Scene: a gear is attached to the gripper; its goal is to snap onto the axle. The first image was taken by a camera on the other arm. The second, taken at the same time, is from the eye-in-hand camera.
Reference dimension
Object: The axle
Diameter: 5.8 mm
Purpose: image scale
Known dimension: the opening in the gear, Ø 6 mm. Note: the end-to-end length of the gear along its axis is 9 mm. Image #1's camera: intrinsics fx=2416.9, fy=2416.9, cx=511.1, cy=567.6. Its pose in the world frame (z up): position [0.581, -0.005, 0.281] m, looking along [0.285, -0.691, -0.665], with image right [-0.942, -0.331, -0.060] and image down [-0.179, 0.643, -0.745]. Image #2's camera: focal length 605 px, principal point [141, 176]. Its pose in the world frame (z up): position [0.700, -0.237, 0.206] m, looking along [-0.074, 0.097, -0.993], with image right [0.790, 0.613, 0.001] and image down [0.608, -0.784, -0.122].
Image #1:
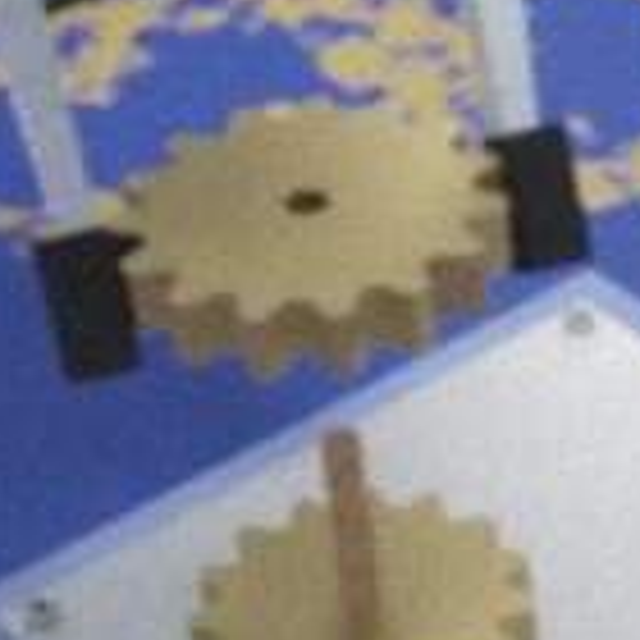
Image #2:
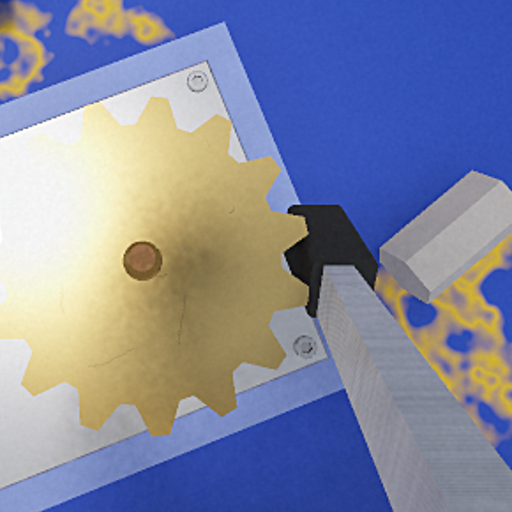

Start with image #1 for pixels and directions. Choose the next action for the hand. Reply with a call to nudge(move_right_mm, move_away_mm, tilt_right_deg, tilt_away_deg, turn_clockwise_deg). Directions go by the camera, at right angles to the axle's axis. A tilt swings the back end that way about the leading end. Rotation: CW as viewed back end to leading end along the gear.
nudge(0.0, 0.0, 0, 0, 0)
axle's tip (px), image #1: [340, 439]
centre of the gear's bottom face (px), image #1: [315, 261]
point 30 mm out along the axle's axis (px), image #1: [315, 258]
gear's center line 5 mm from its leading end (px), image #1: [311, 229]
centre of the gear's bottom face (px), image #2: [142, 259]
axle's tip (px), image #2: [142, 257]
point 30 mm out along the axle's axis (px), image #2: [142, 259]
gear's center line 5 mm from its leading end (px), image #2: [142, 260]
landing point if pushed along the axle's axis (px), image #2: [142, 257]
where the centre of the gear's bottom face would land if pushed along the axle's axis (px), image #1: [340, 439]
